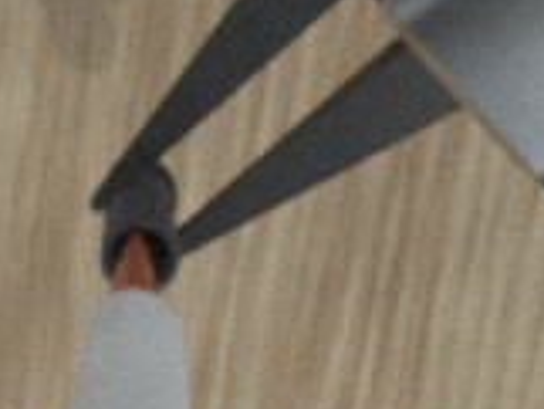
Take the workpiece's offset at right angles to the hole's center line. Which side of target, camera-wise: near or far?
Near.
